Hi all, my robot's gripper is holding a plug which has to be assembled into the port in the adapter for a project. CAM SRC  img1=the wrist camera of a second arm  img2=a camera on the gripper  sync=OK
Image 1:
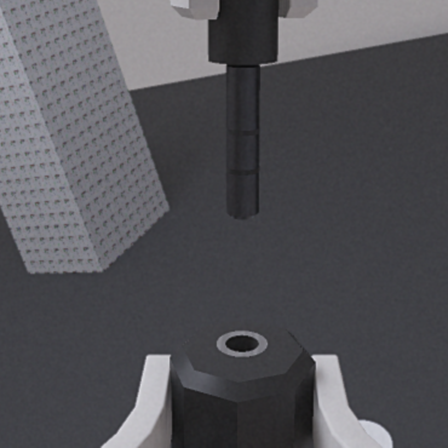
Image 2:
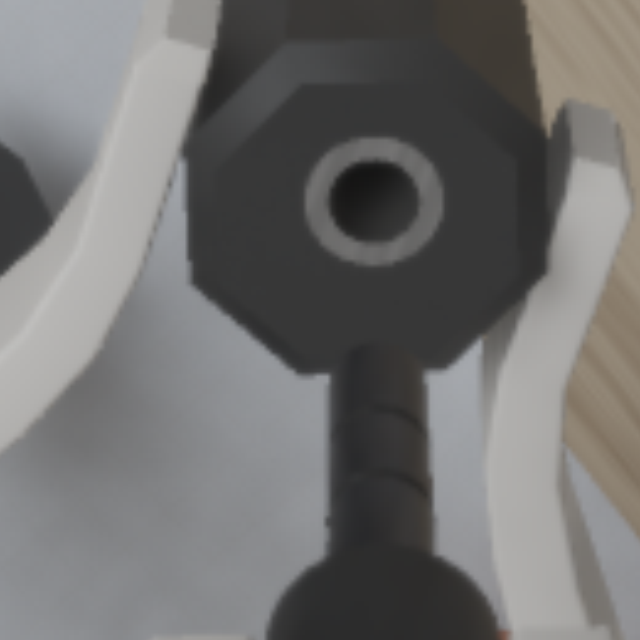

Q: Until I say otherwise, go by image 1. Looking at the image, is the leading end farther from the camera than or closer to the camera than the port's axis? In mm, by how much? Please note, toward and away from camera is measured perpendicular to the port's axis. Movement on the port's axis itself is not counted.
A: 0.0 mm
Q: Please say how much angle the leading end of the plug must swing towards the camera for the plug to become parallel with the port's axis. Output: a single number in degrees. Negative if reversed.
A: 0.0
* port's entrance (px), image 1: (242, 343)
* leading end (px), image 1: (242, 216)
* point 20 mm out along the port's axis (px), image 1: (242, 249)
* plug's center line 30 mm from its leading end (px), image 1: (243, 60)
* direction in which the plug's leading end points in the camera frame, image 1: [0.00, 0.98, 0.20]
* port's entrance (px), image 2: (374, 201)
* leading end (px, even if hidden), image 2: (377, 379)
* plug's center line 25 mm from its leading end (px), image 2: (382, 597)
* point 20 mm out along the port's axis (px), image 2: (376, 329)
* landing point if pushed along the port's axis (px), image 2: (374, 201)
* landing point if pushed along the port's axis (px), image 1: (242, 343)
